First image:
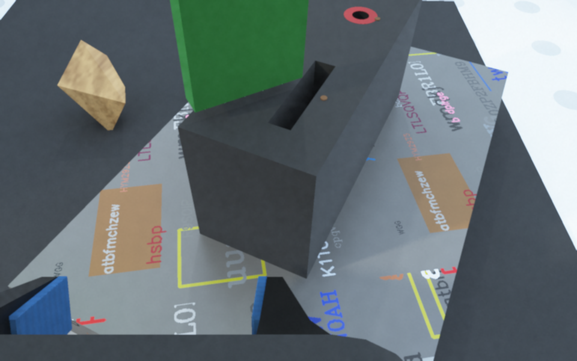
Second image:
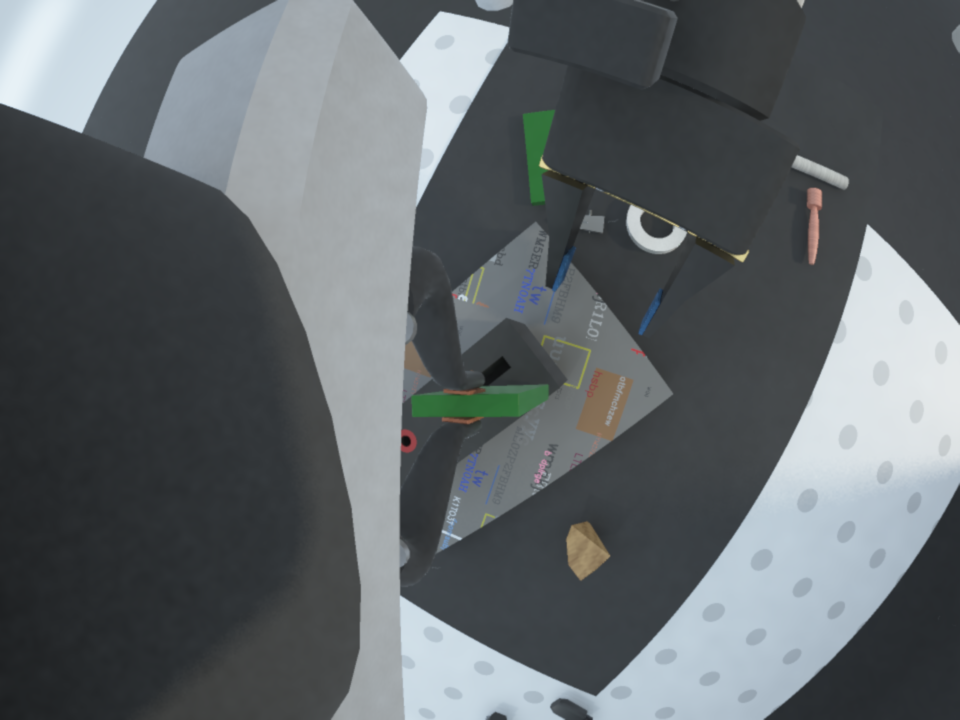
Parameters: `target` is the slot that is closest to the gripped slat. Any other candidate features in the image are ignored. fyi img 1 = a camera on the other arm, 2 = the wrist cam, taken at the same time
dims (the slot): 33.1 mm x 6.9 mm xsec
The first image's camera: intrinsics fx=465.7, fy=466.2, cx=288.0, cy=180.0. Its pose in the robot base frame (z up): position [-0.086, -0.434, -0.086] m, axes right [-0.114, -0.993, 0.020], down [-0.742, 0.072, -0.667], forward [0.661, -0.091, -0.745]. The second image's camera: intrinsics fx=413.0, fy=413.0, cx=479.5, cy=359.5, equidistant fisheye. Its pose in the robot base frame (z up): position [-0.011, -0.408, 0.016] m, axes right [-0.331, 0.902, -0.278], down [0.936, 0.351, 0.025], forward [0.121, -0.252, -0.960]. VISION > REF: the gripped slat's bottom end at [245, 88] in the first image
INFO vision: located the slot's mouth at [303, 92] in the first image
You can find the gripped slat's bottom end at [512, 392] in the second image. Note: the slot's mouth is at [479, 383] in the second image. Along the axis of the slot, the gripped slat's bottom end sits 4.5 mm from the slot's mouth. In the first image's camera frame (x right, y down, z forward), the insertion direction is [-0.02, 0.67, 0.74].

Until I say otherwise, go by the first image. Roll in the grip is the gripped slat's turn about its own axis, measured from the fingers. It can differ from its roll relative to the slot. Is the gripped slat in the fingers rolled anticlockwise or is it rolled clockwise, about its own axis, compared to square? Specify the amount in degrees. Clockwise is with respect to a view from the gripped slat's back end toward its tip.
5.3° anticlockwise
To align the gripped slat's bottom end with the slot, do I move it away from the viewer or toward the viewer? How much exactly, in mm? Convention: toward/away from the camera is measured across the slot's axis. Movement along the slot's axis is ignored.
3.9 mm away
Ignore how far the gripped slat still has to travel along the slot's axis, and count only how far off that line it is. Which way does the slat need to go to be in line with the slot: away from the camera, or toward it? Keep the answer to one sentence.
It needs to go away from the camera.
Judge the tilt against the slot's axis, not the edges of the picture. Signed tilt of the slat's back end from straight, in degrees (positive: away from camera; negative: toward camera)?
-2.4°
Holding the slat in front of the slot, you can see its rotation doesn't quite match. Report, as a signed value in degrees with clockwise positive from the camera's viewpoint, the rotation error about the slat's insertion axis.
+35.1 degrees
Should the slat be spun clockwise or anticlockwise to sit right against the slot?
anticlockwise
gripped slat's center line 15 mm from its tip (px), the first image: [244, 41]
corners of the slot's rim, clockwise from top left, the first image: [315, 60], [335, 66], [290, 130], [267, 122]
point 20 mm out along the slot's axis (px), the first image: [307, 30]
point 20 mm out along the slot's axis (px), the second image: [466, 386]
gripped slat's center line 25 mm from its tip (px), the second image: [499, 396]
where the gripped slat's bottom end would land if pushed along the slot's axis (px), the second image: [514, 391]
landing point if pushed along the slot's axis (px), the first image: [246, 100]
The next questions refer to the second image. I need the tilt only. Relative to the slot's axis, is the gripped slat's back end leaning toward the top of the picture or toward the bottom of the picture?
up
